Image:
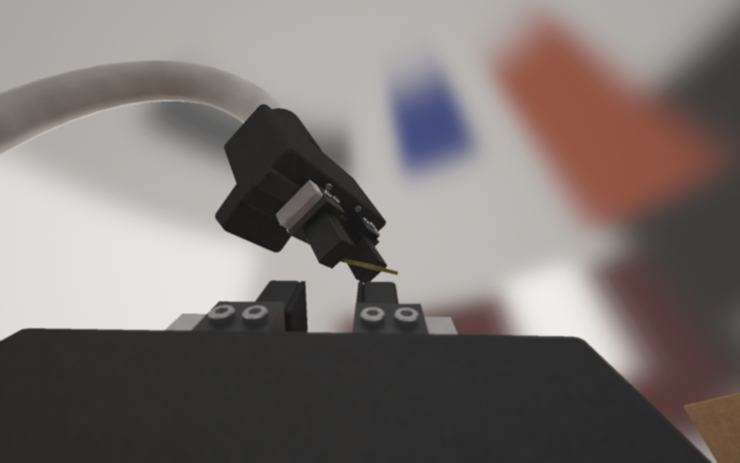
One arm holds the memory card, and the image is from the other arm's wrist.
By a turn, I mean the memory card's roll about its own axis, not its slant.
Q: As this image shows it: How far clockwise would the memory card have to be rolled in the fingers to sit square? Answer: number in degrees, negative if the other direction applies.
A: 8
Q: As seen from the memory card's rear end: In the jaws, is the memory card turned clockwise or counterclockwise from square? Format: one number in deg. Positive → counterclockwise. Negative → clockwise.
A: -8
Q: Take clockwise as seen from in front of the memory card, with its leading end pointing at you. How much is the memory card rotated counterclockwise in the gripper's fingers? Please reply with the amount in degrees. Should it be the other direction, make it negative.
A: 8
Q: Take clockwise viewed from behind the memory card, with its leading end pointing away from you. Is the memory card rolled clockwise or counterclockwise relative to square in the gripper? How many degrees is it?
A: Clockwise, 8 degrees
